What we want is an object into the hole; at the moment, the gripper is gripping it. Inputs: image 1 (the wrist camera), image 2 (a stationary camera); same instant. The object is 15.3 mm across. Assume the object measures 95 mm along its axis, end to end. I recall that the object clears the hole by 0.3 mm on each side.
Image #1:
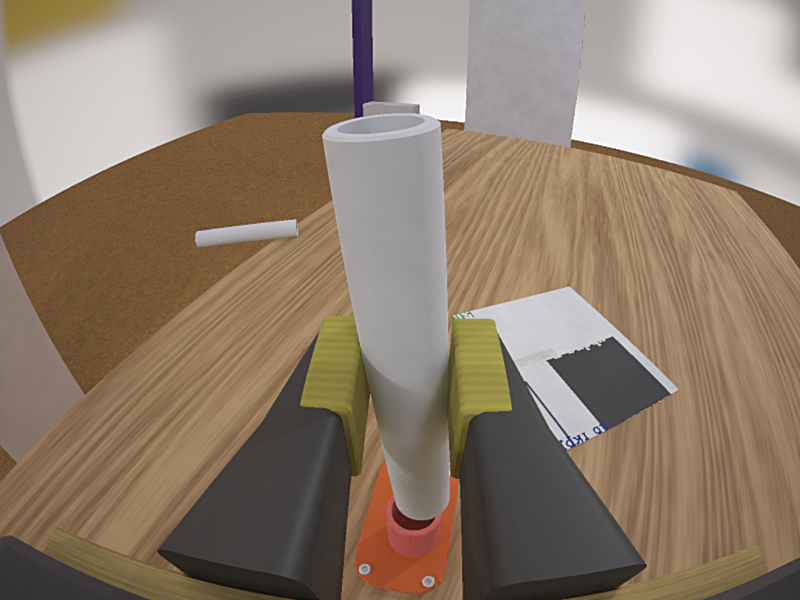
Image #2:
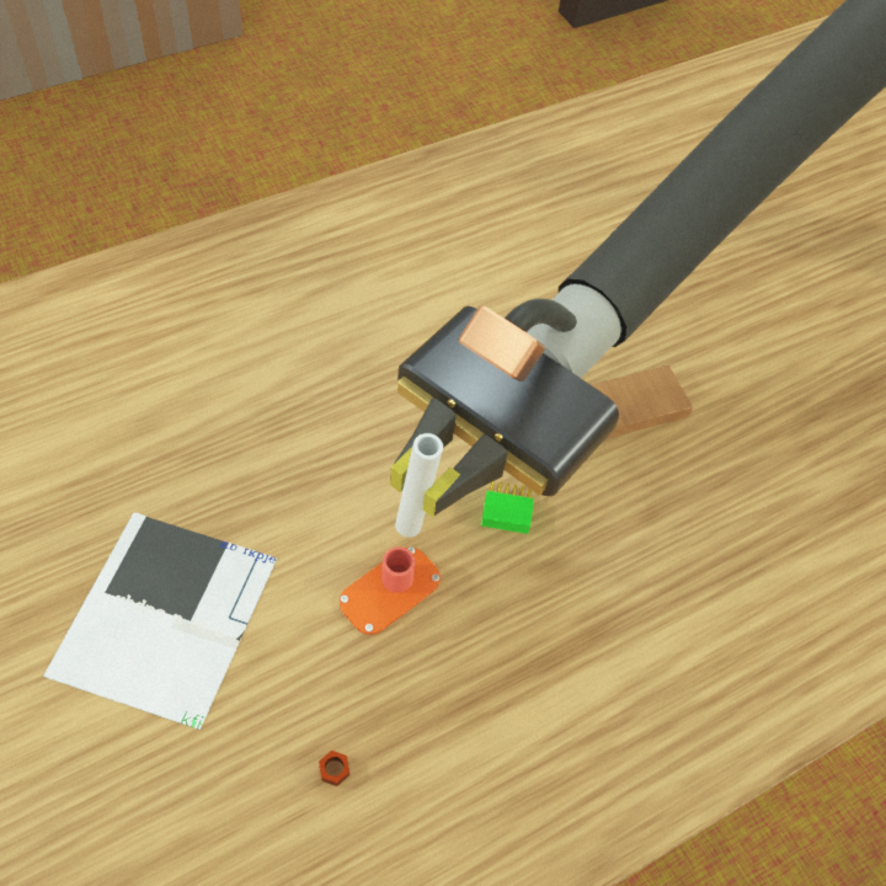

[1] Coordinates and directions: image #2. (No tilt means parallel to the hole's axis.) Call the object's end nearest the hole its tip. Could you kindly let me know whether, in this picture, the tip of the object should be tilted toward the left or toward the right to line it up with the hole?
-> The tip should be tilted toward the right.
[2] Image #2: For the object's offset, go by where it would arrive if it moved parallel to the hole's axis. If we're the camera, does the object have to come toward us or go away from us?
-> toward us
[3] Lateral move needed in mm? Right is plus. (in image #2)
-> -3.9 mm
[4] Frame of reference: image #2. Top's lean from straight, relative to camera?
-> 2.6° toward the camera.
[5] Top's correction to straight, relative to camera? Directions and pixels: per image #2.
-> 2.6° away from the camera.
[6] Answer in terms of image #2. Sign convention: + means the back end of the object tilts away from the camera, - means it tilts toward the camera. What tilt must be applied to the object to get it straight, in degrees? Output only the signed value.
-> +2.6
